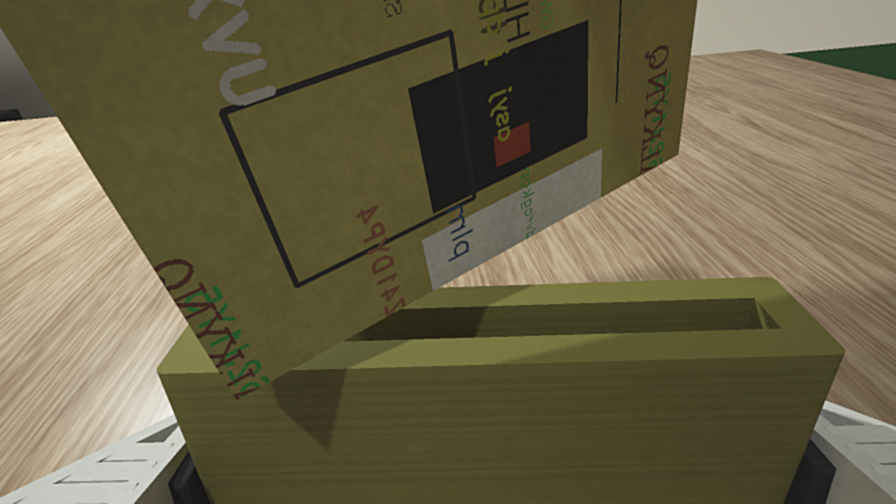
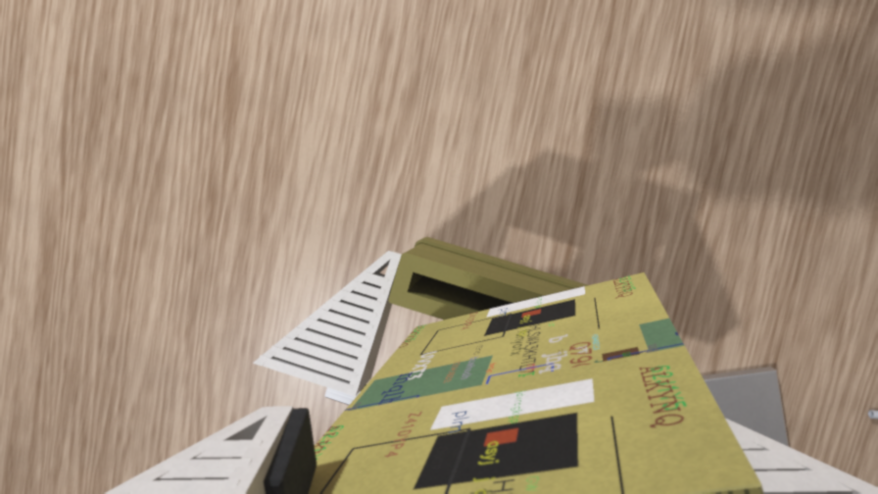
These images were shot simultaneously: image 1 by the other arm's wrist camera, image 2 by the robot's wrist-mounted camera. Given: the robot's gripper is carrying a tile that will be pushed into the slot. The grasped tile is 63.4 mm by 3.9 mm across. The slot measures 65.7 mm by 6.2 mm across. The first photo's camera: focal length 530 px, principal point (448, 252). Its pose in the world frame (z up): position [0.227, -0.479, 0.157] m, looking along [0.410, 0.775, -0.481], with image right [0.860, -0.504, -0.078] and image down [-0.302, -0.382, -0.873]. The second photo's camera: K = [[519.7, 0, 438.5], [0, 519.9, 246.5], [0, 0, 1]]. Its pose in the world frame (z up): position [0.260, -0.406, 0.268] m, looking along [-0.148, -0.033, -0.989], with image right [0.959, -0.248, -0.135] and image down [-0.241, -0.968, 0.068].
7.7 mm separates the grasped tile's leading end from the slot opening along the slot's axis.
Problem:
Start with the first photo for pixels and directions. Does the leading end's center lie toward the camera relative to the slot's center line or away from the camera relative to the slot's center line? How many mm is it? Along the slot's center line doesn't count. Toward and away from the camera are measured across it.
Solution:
away, 4.0 mm
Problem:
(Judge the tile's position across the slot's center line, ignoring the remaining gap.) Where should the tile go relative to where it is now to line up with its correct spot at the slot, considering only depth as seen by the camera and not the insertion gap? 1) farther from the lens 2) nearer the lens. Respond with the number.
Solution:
2
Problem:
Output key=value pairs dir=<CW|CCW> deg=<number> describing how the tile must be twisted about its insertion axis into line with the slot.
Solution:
dir=CW deg=33
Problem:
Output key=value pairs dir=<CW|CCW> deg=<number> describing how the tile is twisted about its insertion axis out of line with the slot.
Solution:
dir=CCW deg=33
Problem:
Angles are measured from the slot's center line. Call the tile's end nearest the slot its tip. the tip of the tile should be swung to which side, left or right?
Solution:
left
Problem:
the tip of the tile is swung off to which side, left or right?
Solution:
right
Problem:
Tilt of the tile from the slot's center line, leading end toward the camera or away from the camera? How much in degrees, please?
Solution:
away, 9 degrees
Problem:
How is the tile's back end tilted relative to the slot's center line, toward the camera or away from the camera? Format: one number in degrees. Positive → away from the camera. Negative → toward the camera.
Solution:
-9
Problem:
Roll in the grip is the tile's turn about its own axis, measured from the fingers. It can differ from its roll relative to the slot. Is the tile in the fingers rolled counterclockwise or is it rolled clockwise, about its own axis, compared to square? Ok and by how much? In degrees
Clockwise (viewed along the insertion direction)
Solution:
counterclockwise, 17 degrees
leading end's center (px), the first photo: (488, 248)
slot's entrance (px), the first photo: (490, 321)
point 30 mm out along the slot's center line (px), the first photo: (488, 59)
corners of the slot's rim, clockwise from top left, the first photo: (230, 314), (754, 297), (781, 328), (211, 345)
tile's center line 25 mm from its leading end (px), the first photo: (460, 33)
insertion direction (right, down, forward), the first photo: [0.04, 0.87, 0.49]
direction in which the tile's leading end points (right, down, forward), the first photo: [0.15, 0.78, 0.60]
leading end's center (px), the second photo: (524, 307)
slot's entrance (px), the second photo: (518, 315)
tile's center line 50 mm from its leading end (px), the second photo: (500, 391)
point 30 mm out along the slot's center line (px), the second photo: (525, 343)
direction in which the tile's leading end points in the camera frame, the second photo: [0.24, -0.19, 0.95]
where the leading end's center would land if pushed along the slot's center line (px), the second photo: (523, 302)
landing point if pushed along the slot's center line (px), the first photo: (489, 302)
